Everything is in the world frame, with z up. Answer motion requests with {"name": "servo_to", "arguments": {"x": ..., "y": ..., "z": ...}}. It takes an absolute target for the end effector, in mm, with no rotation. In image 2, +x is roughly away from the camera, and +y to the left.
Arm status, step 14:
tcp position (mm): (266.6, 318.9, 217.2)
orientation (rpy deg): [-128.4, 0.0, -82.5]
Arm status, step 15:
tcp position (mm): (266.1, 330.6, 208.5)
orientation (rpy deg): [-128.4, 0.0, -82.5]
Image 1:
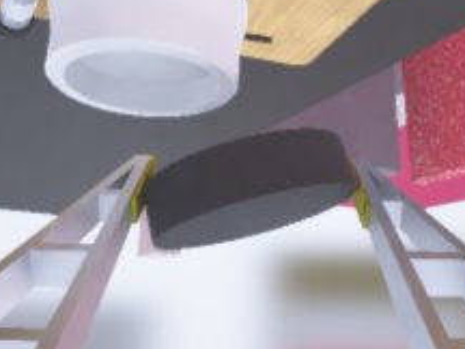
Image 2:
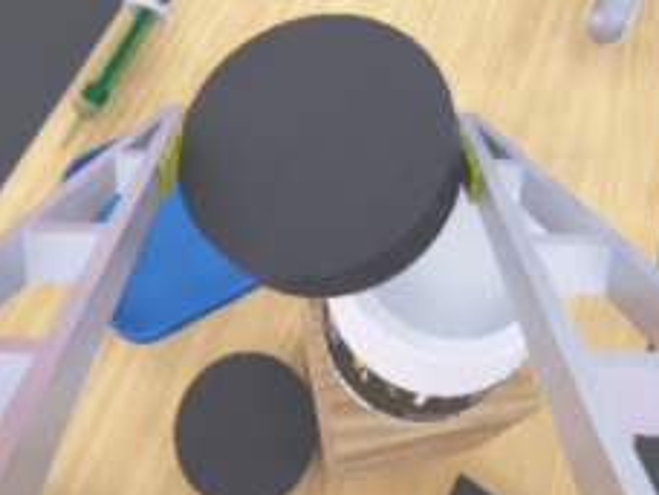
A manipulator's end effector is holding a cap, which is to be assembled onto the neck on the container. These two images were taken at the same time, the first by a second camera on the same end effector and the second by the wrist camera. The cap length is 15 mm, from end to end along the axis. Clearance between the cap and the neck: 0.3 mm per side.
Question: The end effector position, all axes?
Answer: (266.1, 330.6, 208.5)

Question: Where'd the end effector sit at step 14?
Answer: (266.6, 318.9, 217.2)

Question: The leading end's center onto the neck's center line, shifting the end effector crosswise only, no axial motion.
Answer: {"name": "servo_to", "arguments": {"x": 260.3, "y": 300.1, "z": 208.5}}

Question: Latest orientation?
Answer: [-128.4, 0.0, -82.5]
